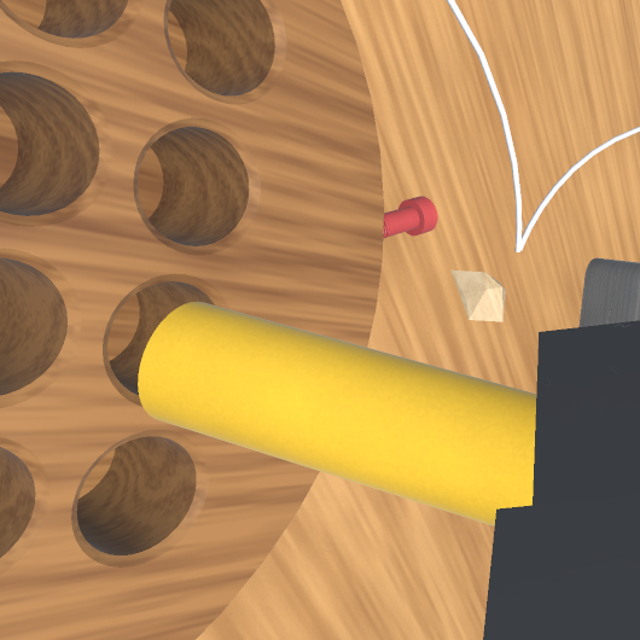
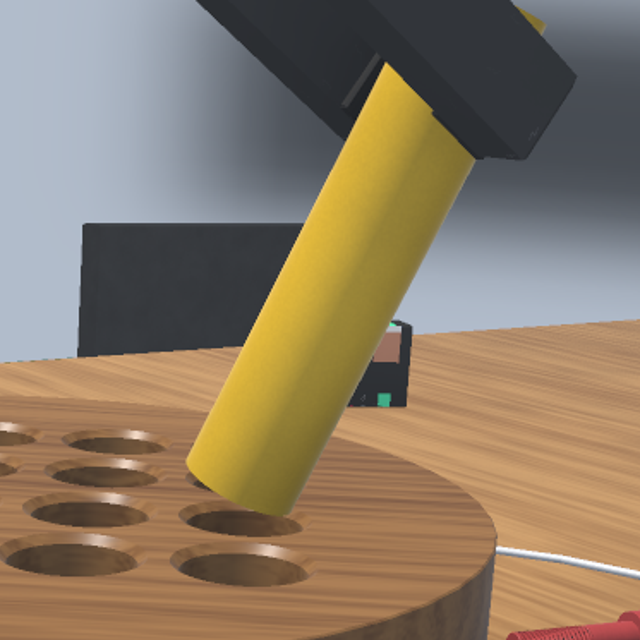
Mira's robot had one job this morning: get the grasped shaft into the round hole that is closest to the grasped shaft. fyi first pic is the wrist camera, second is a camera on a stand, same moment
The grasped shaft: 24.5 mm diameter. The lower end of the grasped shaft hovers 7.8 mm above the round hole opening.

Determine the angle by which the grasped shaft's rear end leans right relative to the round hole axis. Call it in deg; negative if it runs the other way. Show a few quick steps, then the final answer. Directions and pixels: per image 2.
Tip at (239, 484)
50 mm back along its center line: (347, 273)
If it were straight, that would be at (254, 245)
The difference has a component of 94.6 px right
At about 4.96 px/mm, that's 94.6 / 4.96 = 19.1 mm
Its rear end leans asin(19.1 / 50) = 22° that way, so its tip points left
Answer: 22

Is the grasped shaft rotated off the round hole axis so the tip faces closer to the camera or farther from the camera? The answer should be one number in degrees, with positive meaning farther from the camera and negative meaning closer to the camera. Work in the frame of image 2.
5

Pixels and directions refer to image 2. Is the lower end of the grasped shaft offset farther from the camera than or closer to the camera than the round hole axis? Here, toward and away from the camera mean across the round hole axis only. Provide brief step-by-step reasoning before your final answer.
Image 2: tip at (239, 484), round hole at (245, 517)
Image 1: tip at (183, 361), round hole at (173, 341)
Let g be the gap along the axis, d the offset away from image 2's camera, and s the offset to the right in image 2
s ≈ -1.7 mm
In image 2 it looks 6.8 mm out along the axis: 0.96 g + 0.27 d = 6.8
In image 1 it looks 3.0 mm across the axis (down is positive): -0.98 d - 0.19 s = 3.0
Solving: g = 7.9 mm, d = -2.7 mm
Answer: Closer
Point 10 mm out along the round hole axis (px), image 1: (200, 349)
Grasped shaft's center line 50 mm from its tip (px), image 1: (412, 428)
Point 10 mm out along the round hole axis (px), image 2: (248, 471)
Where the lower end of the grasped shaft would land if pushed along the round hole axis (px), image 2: (237, 520)
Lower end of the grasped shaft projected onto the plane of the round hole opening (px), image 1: (162, 354)

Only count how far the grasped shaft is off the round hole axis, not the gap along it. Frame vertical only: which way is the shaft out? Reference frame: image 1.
Toward the bottom

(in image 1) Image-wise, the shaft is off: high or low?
Low
